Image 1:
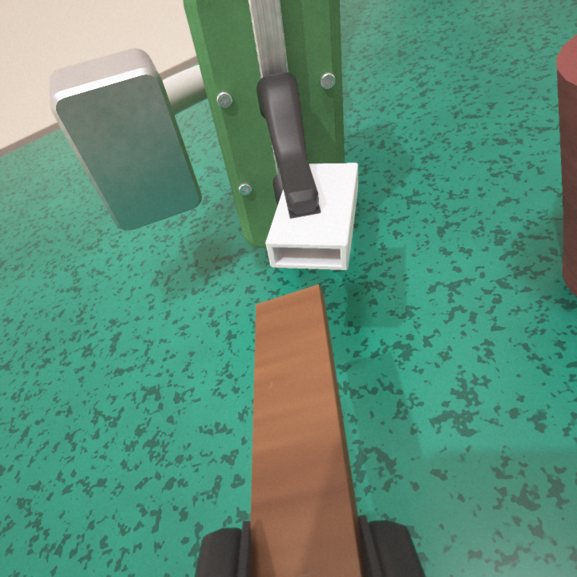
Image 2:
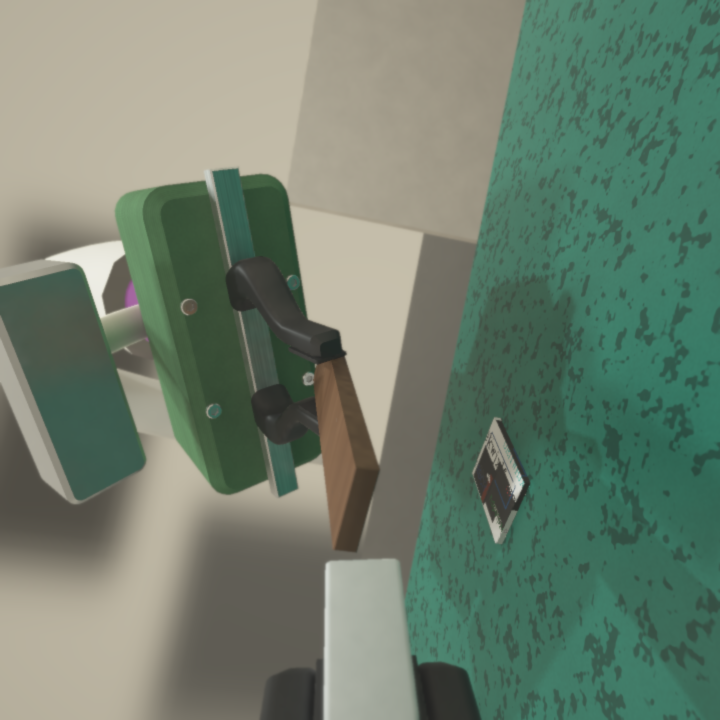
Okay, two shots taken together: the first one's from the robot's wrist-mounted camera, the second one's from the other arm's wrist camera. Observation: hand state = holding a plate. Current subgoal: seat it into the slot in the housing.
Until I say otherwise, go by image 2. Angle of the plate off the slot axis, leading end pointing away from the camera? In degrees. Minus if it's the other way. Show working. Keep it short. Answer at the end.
Leading end at (356, 511)
50 mm back along its center line: (331, 388)
If it were straight, that would be at (348, 344)
The difference has a component of 40.1 px away from the camera
At about 3.52 px/mm, that's 40.1 / 3.52 = 11.4 mm
Its back end leans asin(11.4 / 50) = 13° that way, so its leading end points toward the camera
=> -13
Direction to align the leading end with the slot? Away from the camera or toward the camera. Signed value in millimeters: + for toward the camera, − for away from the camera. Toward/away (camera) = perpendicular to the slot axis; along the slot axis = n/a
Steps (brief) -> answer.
Image 2: leading end at (356, 511), slot at (362, 607)
Image 1: leading end at (289, 299), slot at (306, 256)
Let g be the gap along the axis, d the offset away from image 2's camera, and s the offset to the right in image 2
s ≈ -0.2 mm
In image 2 it looks 13.3 mm out along the axis: 0.85 g - 0.53 d = 13.3
In image 1 it looks -1.7 mm across the axis (right is positive): 0.98 d + 0.22 s = -1.7
Solving: g = 14.6 mm, d = -1.7 mm
=> -1.7
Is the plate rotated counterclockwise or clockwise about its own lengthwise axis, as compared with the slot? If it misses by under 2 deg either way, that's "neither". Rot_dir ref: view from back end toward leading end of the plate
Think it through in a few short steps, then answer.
Across its leading end, its midline runs from (343, 509) to (368, 513)
Matched to the slot, that would run from (343, 512) to (368, 510)
So it's rolled about 15° counterclockwise
=> counterclockwise
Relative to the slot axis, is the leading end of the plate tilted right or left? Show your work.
Leading end at (356, 511)
50 mm back along its center line: (331, 388)
If it were straight, that would be at (348, 344)
The difference has a component of 19.0 px left
At about 4.21 px/mm, that's 19.0 / 4.21 = 4.5 mm
Its back end leans asin(4.5 / 50) = 5° that way, so its leading end points right
=> right
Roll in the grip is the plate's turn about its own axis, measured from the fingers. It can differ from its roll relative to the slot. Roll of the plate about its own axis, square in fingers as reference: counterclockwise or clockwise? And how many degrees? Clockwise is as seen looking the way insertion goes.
counterclockwise, 21 deg
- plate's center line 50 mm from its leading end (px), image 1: (305, 544)
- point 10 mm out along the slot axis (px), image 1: (300, 285)
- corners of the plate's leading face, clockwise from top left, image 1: (255, 303), (318, 283), (324, 295), (262, 314)
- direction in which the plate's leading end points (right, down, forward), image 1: [-0.04, -0.66, 0.75]
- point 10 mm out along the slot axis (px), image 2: (359, 544)
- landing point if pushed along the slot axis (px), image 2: (360, 599)
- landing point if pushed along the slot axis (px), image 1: (300, 255)
